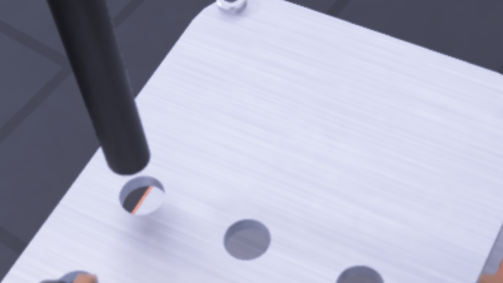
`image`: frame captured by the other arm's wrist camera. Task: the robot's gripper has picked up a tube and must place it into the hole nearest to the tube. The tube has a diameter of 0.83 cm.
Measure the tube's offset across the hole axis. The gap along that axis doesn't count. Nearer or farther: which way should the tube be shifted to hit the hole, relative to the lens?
Nearer
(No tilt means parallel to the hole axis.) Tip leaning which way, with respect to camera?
Away from the camera.
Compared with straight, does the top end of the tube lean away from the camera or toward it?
toward
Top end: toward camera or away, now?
toward
